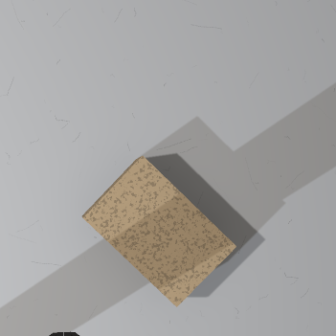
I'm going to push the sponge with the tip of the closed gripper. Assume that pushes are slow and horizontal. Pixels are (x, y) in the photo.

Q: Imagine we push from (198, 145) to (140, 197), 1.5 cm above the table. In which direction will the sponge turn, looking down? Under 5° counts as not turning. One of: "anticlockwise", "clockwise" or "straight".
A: anticlockwise
